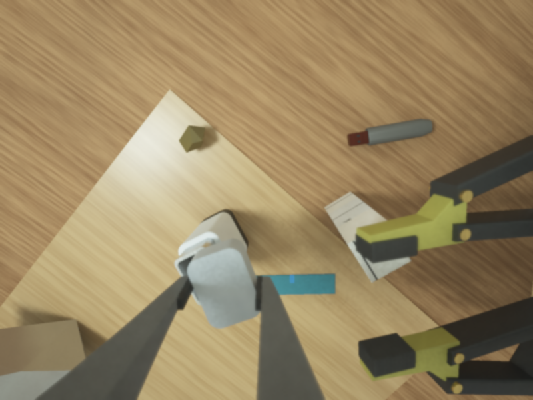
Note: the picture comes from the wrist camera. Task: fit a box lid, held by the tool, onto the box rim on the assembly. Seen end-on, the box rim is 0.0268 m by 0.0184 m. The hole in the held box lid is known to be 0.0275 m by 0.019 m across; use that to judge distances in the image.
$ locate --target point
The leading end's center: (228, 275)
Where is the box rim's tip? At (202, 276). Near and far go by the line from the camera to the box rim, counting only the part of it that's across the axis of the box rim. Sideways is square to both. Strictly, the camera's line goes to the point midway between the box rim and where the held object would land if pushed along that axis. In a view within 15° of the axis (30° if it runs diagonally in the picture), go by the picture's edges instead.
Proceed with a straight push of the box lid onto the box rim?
No. Roll the box lid 7 degrees anticlockwise, as seen from its back end. Shift the box lid 0.0109 m to the left and 0.0119 m away from the viewer. Then guide it straight on.
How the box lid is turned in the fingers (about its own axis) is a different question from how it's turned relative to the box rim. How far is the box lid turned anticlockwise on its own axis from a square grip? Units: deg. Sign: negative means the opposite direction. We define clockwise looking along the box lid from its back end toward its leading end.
20
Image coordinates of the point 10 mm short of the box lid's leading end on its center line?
(225, 285)
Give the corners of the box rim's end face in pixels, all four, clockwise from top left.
(172, 261), (205, 245), (231, 292), (199, 307)
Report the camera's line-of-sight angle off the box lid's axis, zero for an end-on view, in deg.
23 degrees
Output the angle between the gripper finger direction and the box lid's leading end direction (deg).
1 degree
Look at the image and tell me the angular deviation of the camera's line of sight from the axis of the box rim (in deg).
26 degrees
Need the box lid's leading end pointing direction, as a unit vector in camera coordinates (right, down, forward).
[0.00, -0.18, 0.98]
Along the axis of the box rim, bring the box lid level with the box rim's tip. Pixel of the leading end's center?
(232, 265)
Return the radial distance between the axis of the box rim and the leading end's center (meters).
0.0162 m
